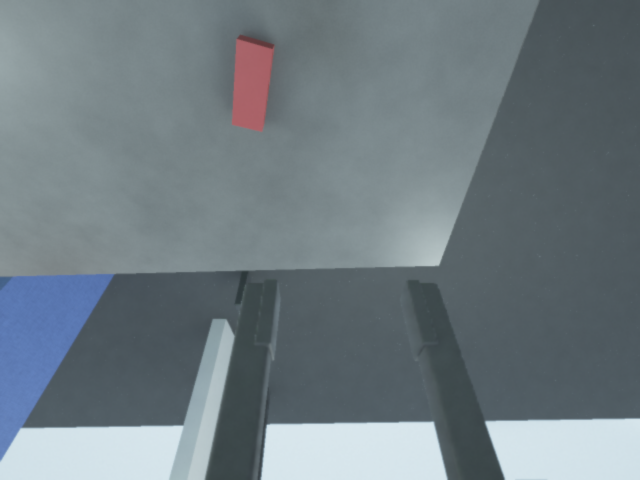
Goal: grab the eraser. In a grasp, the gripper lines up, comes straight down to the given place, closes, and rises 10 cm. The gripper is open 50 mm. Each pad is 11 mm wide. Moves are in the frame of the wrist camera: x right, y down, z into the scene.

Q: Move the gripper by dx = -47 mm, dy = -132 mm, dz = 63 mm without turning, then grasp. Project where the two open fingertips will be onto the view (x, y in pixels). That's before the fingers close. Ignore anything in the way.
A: (216, 57) and (298, 58)

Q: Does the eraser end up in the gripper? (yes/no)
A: yes

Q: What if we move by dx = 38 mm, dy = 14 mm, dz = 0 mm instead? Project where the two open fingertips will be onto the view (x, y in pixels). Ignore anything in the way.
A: (374, 325) and (497, 325)

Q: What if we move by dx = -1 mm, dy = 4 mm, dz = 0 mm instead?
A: (276, 300) and (400, 300)

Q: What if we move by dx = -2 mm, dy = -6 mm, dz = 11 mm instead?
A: (278, 272) and (391, 272)

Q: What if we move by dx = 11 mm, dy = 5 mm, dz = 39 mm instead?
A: (309, 286) and (403, 286)
